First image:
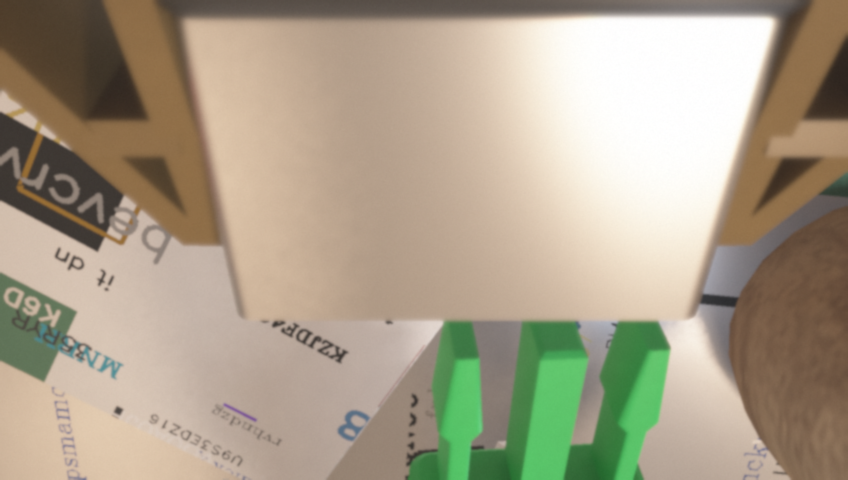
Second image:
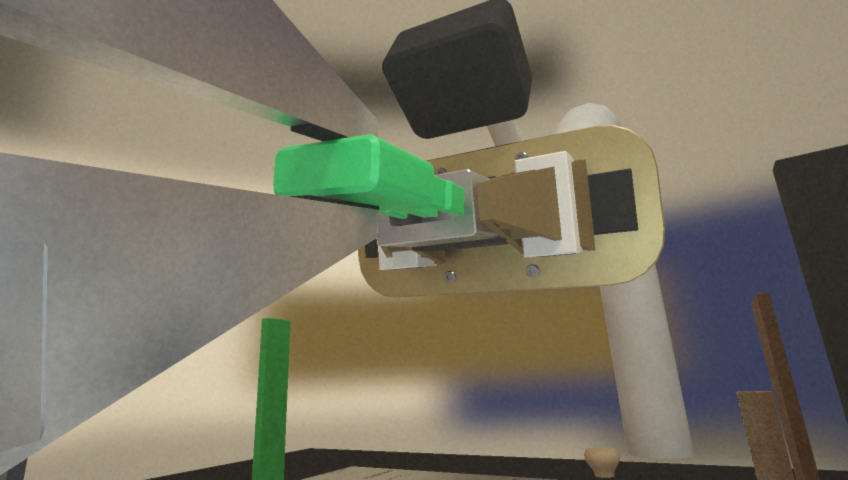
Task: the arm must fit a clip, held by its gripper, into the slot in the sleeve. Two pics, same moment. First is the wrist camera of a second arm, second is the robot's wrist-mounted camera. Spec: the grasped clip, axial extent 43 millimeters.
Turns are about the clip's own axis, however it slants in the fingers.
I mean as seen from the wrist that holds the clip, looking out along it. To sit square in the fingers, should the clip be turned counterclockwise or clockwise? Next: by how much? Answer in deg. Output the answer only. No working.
0°
